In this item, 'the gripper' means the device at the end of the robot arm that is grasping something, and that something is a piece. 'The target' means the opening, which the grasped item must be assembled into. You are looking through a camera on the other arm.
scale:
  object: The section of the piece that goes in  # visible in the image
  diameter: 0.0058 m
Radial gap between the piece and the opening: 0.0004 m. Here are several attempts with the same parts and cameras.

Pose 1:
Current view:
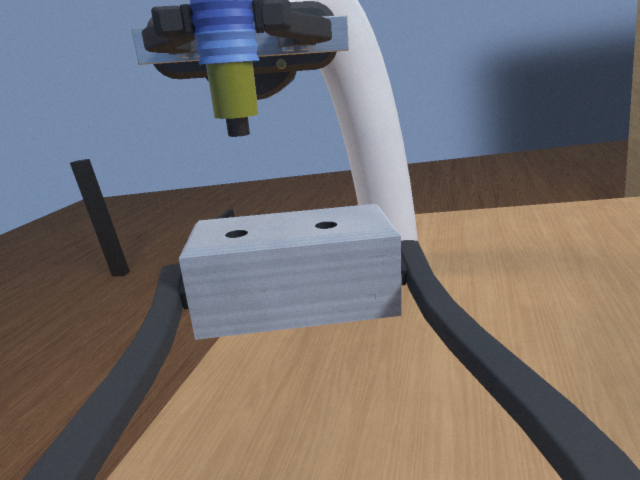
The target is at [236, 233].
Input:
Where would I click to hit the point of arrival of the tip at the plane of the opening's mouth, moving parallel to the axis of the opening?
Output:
[252, 232]

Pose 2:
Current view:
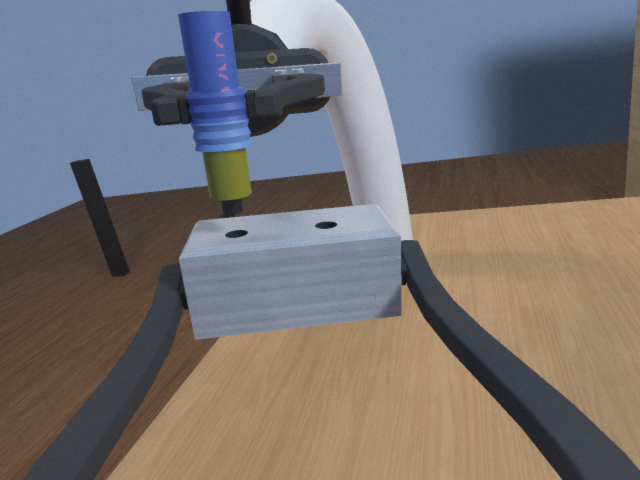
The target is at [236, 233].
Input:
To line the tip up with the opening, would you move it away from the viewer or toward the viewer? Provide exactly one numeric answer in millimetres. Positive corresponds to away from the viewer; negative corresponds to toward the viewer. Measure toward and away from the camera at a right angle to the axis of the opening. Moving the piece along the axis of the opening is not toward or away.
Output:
0.0
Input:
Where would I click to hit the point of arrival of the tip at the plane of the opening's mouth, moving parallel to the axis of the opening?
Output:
[236, 233]

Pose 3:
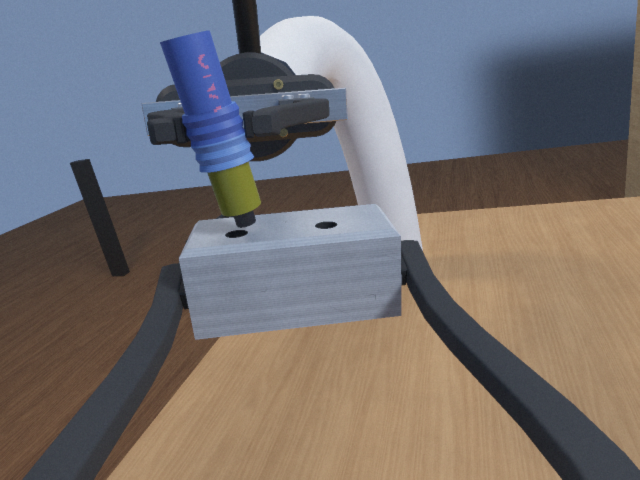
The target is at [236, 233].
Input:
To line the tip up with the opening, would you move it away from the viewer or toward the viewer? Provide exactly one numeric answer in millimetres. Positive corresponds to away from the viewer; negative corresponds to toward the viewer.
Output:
-0.3
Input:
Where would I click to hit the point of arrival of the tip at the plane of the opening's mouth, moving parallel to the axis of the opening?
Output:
[247, 232]

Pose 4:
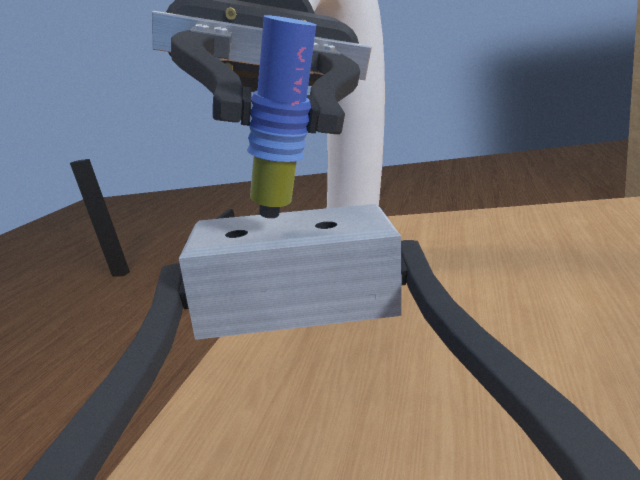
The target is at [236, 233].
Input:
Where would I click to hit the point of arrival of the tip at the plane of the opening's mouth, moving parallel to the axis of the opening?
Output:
[271, 231]
